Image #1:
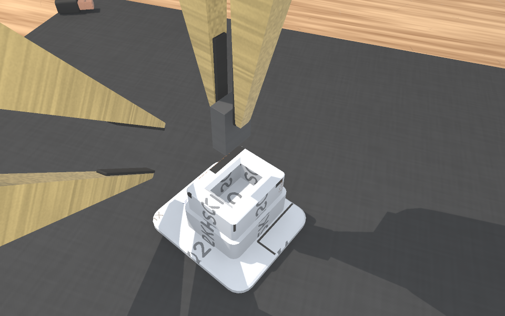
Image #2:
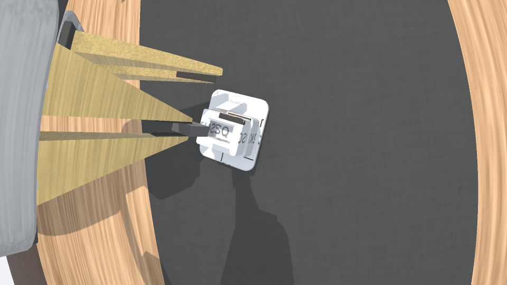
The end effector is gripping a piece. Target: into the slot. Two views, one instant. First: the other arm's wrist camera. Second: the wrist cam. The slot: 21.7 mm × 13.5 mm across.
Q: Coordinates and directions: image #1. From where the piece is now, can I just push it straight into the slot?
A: Yes. It's lined up and straight, so push it straight in.

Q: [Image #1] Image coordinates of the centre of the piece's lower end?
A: (232, 141)

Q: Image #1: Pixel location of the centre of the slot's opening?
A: (236, 181)

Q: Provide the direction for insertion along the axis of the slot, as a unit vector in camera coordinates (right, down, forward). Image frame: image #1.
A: [-0.03, 0.68, 0.74]

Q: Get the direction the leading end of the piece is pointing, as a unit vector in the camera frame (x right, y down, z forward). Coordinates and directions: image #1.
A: [-0.03, 0.68, 0.74]

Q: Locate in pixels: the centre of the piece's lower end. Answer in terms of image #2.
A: (199, 128)

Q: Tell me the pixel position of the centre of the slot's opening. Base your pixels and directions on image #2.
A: (218, 131)

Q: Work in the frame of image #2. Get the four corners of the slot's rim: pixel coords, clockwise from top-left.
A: (209, 120), (232, 127), (228, 143), (205, 136)

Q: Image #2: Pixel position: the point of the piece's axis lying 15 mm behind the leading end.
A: (187, 128)

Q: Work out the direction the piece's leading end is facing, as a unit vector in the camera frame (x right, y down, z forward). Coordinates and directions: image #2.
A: [0.37, 0.00, 0.93]

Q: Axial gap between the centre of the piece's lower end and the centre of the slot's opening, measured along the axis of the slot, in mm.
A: 25.5 mm

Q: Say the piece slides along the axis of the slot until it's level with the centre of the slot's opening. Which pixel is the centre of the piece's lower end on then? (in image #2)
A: (217, 129)

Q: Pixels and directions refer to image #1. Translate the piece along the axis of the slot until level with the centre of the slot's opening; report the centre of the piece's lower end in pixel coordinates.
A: (232, 181)
